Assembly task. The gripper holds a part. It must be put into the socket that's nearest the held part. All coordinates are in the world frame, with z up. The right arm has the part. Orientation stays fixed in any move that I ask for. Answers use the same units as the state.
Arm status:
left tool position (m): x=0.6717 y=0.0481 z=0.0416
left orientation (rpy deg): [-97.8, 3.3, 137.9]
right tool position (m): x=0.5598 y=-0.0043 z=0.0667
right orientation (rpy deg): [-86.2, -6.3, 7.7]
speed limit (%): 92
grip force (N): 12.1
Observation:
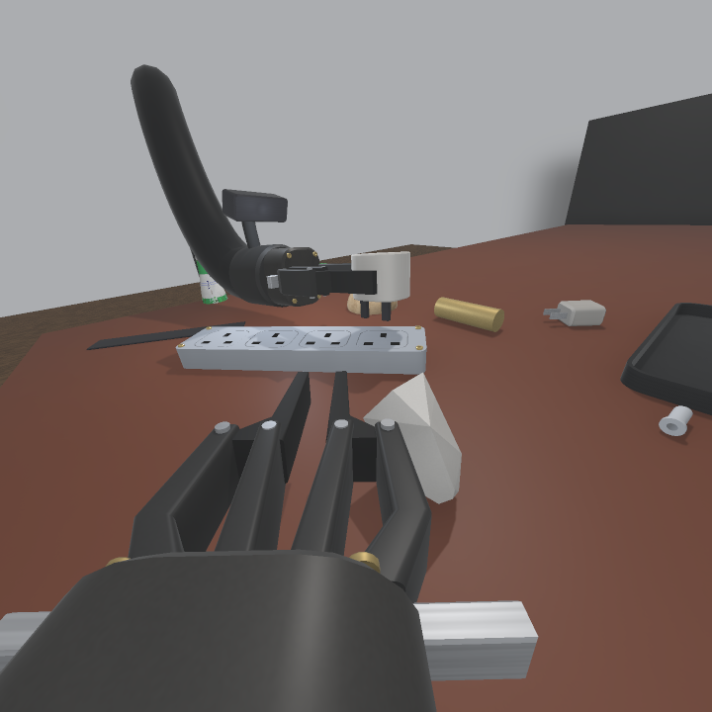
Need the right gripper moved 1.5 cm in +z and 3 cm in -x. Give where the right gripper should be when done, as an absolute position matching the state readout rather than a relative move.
x=0.5298 y=-0.0043 z=0.0817
